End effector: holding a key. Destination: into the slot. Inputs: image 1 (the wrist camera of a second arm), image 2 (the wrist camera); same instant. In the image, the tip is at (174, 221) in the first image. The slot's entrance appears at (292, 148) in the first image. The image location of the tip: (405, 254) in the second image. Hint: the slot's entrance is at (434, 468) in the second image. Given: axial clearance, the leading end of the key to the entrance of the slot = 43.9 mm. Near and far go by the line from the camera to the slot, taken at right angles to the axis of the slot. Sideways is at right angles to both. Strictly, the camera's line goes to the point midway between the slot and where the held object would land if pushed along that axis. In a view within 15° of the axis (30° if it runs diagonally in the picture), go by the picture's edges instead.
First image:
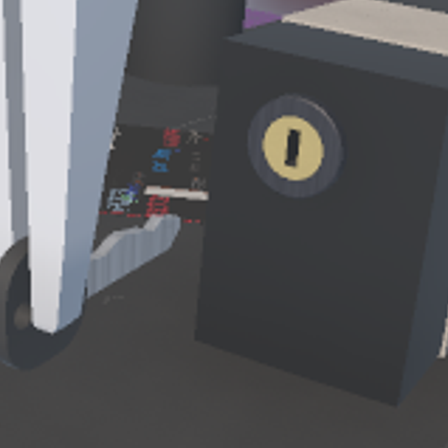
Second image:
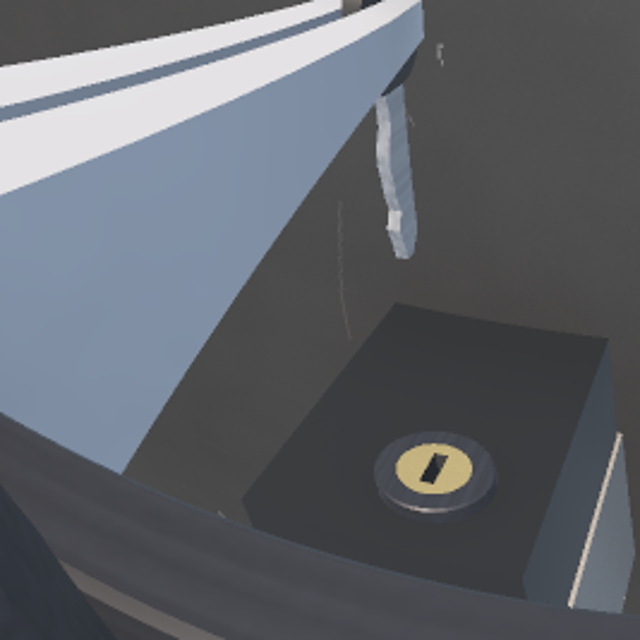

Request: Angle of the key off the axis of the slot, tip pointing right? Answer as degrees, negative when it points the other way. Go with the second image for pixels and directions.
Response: -0.2
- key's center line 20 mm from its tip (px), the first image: (107, 259)
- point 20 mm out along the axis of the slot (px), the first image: (246, 172)
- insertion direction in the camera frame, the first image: [0.40, -0.18, 0.90]
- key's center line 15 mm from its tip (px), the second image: (394, 167)
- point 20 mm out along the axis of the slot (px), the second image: (414, 383)
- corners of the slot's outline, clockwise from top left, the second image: (434, 452), (448, 456), (433, 484), (418, 480)
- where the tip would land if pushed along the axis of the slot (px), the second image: (444, 459)
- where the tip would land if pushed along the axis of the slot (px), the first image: (287, 160)
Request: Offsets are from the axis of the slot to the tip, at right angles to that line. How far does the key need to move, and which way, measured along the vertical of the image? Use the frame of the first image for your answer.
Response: 1.5 mm toward the top
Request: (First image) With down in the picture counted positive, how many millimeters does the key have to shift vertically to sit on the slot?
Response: -1.5 mm
